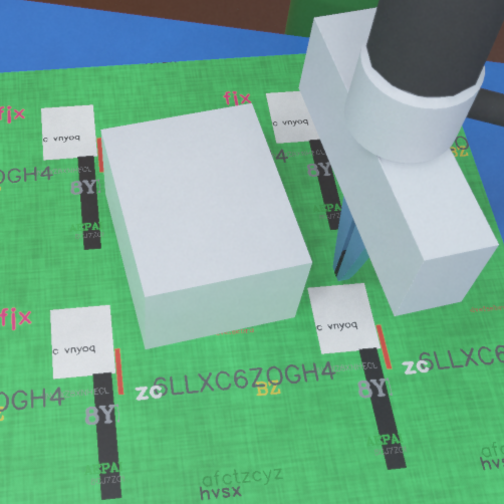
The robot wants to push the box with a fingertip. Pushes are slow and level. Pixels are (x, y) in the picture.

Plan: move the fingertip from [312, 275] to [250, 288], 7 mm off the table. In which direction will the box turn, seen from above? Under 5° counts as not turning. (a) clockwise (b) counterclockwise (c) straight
a
